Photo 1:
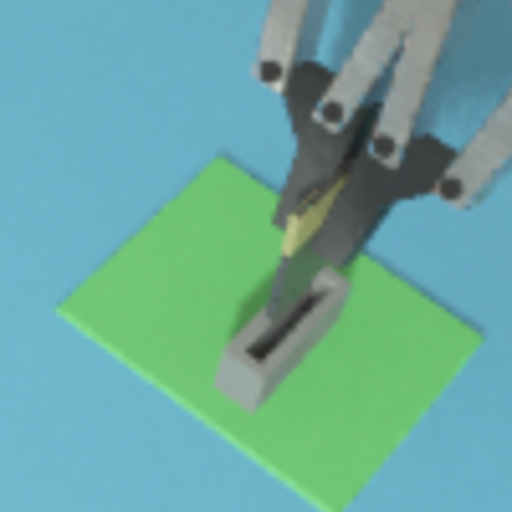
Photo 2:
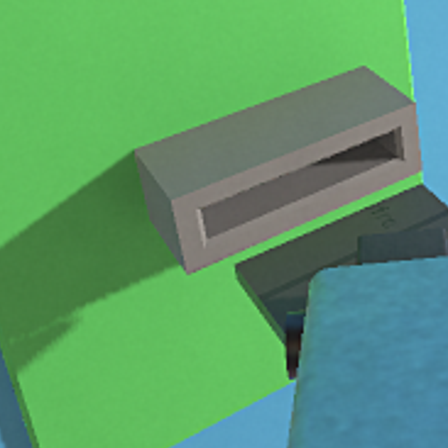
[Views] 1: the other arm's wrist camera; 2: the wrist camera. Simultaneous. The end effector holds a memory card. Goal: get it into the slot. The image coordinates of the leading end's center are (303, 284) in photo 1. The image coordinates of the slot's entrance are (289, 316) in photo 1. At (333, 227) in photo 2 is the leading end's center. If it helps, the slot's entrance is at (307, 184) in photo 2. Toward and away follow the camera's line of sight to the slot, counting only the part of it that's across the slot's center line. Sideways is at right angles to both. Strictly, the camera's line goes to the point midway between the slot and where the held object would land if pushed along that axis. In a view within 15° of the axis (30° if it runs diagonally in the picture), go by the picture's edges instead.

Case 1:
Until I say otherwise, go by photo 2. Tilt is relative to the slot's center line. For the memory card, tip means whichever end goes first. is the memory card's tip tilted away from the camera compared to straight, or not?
no

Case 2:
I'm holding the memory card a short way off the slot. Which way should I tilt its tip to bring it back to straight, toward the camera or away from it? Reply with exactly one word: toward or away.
away

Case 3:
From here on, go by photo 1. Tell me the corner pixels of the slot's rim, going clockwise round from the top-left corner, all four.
(316, 273), (332, 284), (261, 360), (245, 348)

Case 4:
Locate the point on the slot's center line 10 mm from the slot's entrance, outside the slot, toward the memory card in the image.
(299, 288)

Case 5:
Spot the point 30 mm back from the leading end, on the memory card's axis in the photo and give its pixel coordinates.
(329, 189)

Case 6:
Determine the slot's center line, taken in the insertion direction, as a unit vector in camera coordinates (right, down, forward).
[-0.01, 0.62, 0.79]

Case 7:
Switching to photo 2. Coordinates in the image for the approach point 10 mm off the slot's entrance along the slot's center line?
(345, 222)

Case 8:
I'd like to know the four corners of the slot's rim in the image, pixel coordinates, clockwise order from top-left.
(202, 212), (397, 132), (400, 159), (208, 242)

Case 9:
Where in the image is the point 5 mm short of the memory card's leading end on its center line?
(354, 250)

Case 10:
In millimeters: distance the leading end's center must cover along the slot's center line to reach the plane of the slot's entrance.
9.8 mm

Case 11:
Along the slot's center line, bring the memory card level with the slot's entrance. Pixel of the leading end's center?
(296, 189)

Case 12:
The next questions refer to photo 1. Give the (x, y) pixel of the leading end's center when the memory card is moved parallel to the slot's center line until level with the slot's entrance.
(293, 311)

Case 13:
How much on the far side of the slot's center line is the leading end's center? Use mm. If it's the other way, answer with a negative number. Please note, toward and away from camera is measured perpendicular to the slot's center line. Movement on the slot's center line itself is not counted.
1.4

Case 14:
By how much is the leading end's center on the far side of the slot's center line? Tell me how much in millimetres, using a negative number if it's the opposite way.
1.4
